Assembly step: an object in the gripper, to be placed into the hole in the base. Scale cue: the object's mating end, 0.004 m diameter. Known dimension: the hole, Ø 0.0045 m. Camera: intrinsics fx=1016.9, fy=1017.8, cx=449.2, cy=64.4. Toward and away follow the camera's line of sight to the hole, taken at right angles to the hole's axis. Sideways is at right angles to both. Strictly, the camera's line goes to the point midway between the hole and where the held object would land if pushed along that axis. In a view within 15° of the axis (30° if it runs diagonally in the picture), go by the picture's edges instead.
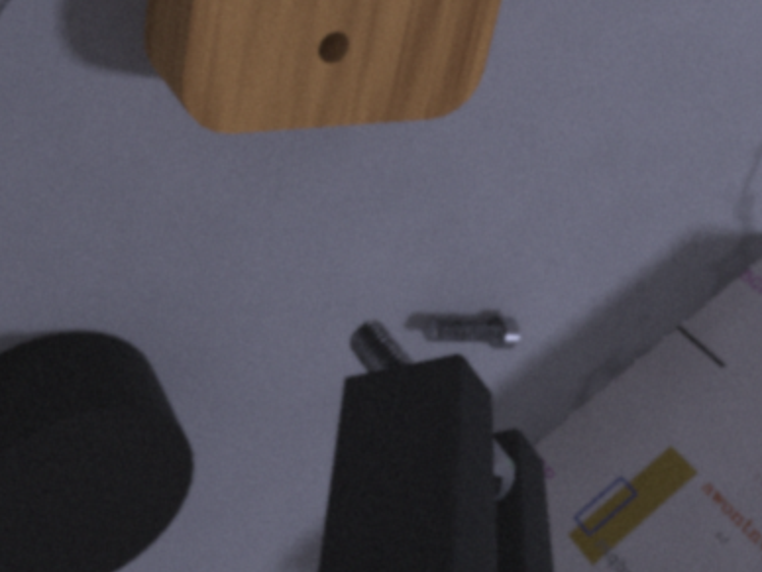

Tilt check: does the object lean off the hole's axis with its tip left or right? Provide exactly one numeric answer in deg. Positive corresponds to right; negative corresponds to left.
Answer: 0
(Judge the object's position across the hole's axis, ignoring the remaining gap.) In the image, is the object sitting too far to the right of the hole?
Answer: No
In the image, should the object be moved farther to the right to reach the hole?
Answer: Yes
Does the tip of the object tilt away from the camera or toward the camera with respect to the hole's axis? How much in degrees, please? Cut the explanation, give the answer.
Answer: 0 degrees
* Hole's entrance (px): (333, 47)
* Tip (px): (366, 335)
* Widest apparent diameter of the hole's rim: 35 px
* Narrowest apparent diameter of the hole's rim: 28 px
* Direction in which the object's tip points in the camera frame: [-0.53, -0.41, 0.74]
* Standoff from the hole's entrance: 41.1 mm
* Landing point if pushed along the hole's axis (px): (214, 137)
